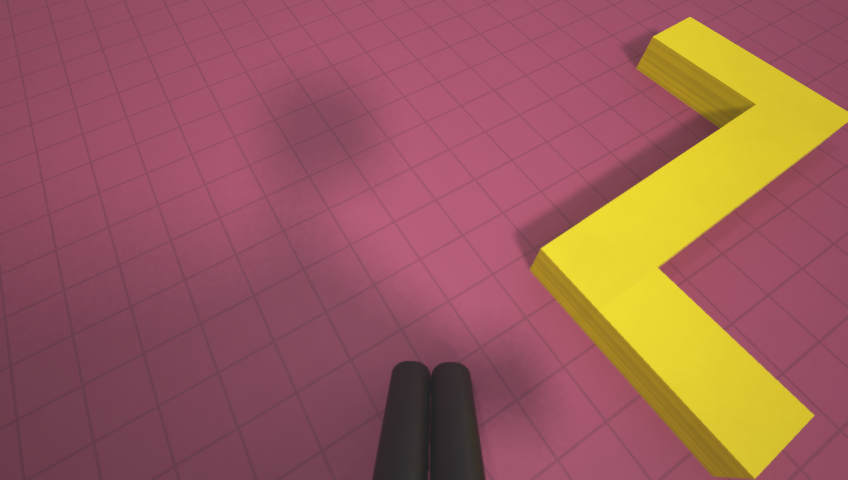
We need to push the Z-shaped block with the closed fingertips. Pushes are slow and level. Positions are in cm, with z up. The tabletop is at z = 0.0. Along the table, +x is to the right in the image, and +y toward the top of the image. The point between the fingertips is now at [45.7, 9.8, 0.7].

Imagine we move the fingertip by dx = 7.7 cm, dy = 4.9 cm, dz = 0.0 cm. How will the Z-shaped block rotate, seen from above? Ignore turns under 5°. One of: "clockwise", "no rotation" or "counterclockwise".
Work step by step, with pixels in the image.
The push goes from [430, 372] to [636, 235].
In the image, it goes mostly right.
The center of mass is at [698, 190].
The push's line passes through the center of mass.
Pushing right, through the center of mass, slides it with almost no turn.
Answer: no rotation

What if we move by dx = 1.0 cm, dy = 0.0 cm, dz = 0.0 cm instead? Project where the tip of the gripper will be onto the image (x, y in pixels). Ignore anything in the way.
[461, 372]

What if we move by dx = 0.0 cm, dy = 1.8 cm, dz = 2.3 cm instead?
[430, 291]
